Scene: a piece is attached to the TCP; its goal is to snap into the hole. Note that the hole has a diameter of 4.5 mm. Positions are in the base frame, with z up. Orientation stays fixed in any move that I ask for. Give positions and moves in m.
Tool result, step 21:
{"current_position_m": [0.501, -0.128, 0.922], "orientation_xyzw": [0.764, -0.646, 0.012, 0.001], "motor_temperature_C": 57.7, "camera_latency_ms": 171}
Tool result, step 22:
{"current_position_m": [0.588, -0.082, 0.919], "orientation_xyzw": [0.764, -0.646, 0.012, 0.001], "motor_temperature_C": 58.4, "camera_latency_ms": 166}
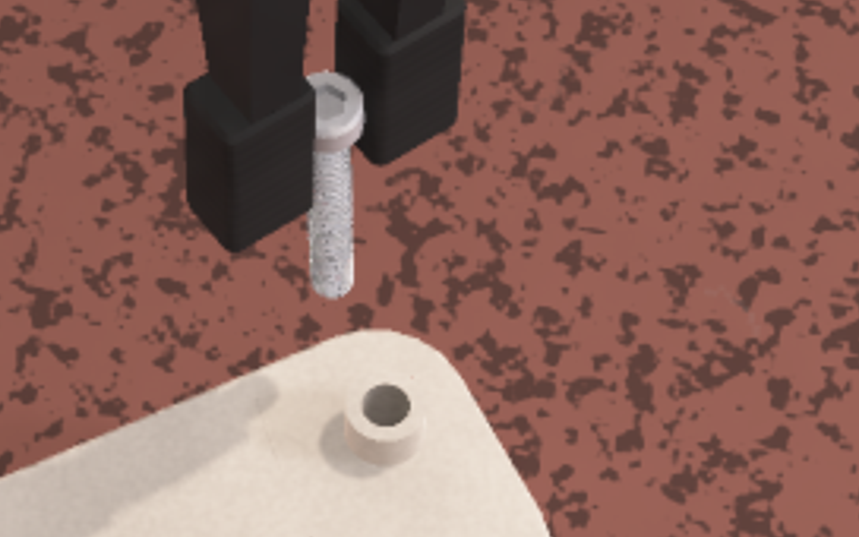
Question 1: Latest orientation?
[0.764, -0.646, 0.012, 0.001]
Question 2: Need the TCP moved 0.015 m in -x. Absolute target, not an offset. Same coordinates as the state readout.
[0.573, -0.082, 0.919]
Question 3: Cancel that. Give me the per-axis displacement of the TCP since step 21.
[0.087, 0.046, -0.003]
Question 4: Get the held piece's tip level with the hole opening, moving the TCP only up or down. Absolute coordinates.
[0.588, -0.082, 0.911]
